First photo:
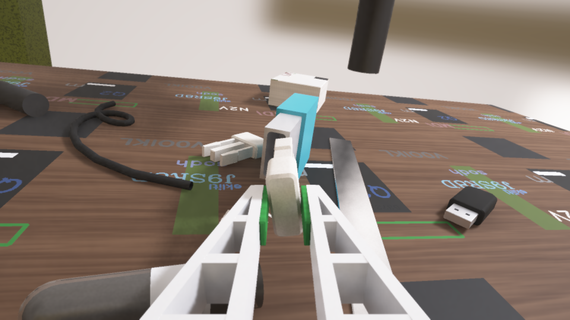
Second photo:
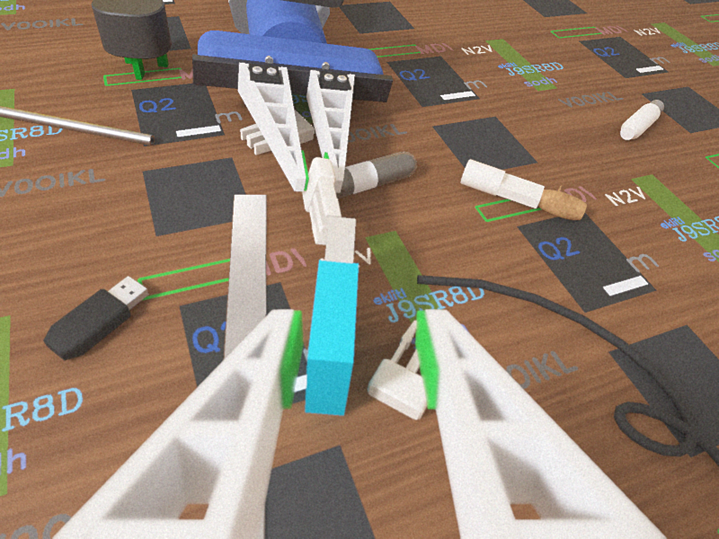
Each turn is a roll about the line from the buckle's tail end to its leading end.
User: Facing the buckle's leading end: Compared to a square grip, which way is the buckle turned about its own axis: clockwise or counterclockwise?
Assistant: Clockwise

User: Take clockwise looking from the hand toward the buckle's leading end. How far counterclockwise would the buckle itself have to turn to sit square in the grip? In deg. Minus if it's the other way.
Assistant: -7

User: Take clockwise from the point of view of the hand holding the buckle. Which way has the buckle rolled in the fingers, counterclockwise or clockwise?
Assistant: Counterclockwise

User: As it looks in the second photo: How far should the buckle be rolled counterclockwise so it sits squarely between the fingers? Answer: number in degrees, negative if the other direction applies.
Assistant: 7
